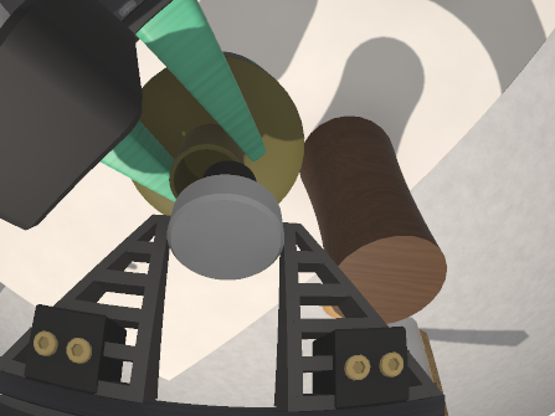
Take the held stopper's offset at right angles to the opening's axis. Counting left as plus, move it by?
6.5 mm
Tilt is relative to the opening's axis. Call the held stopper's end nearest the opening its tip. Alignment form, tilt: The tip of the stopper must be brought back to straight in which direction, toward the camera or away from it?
The tip must be brought back 10° away from the camera.
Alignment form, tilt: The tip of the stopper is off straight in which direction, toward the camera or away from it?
The tip is off straight by 10° toward the camera.
